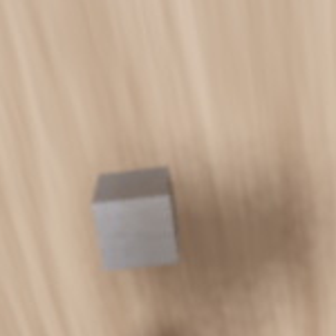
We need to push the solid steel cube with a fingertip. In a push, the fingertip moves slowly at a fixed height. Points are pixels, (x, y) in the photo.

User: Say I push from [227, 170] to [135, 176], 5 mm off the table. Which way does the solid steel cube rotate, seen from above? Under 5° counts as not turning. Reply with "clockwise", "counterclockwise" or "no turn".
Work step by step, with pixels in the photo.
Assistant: In the photo, it goes mostly left.
The center of mass is at [137, 217]. Projected to the push's height, it's at [137, 210].
The push's line passes above the center of mass.
Pushing left, above the center of mass, turns it counterclockwise.
Answer: counterclockwise
